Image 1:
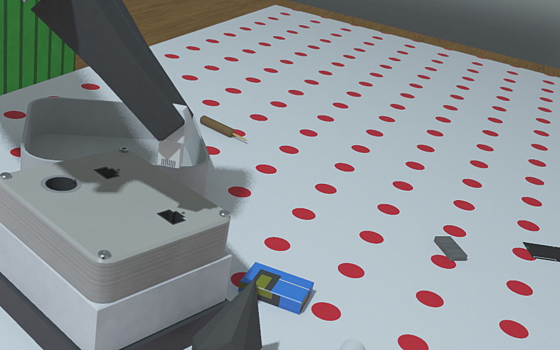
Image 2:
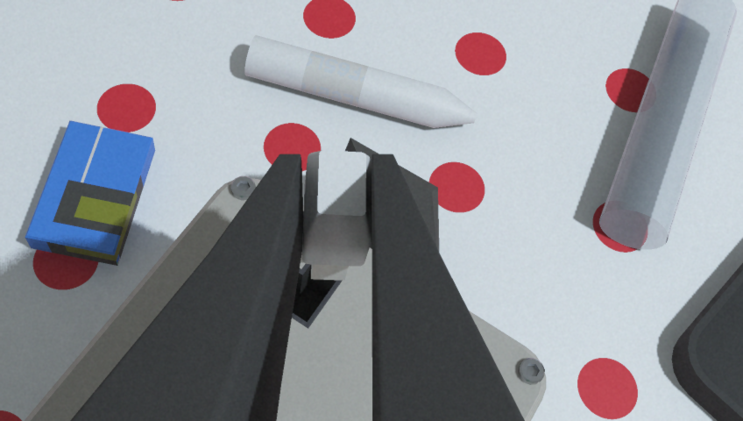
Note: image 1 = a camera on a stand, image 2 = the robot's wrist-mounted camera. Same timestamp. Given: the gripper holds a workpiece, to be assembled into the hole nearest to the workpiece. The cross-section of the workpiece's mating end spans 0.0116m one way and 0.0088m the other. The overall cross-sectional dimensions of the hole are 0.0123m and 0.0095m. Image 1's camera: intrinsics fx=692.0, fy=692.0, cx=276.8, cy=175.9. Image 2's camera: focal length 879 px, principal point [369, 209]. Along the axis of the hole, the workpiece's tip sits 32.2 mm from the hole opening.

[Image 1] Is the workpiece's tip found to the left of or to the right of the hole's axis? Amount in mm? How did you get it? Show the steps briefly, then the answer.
Lower end at [170, 164], hole at [171, 217]
Gap along the axis ≈ 32.2 mm
Pushed straight in, it lands at [163, 217]
Its miss has a component of 7.1 px left
Scale that way ≈ 1.84 px/mm
Offset = 7.1 / 1.84 = 3.9 mm
=> Left, 3.9 mm
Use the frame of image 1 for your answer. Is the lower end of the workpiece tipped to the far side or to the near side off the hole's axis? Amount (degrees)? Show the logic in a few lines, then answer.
If it were straight, the workpiece would be seen about 65° from end-on
It's seen about 66° from end-on
Its tail end leans 66 - 65 = 1° to the far side, so its lower end points to the near side
=> Near side, 1 deg
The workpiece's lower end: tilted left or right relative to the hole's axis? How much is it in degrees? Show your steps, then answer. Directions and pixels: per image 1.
Lower end at [170, 164]
10 mm back along its center line: [171, 146]
If it were straight, that would be at [172, 147]
The difference has a component of 0.8 px left
At about 1.94 px/mm, that's 0.8 / 1.94 = 0.4 mm
Its tail end leans asin(0.4 / 10) = 2° that way, so its lower end points right
=> Right, 2 deg
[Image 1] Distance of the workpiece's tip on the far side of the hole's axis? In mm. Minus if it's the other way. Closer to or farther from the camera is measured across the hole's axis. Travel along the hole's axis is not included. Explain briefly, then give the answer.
Image 1: lower end at [170, 164], hole at [171, 217]
Image 2: lower end at [328, 252], hole at [308, 293]
Let g be the gap along the axis, d the offset away from image 1's camera, and s the offset to the right in image 1
s ≈ -3.9 mm
In image 1 it looks 27.5 mm out along the axis: 0.87 g + 0.49 d = 27.5
In image 2 it looks 2.5 mm across the axis (right is positive): -0.92 d - 0.39 s = 2.5
Solving: g = 32.2 mm, d = -1.1 mm
=> -1.1
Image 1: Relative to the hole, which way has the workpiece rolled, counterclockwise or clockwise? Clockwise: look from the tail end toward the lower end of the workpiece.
Counterclockwise
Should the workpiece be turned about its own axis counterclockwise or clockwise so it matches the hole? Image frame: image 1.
Clockwise
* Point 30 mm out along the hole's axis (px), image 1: [177, 168]
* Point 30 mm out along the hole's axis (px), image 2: [317, 240]
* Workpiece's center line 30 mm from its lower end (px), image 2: [341, 188]
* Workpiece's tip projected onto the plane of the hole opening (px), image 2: [317, 307]
